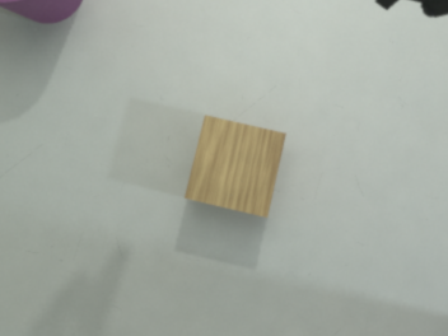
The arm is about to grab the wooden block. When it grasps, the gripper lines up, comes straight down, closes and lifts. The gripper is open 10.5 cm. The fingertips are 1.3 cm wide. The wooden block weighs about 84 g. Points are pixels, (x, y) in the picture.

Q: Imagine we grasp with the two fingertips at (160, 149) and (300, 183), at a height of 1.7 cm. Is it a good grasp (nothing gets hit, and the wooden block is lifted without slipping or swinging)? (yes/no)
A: yes
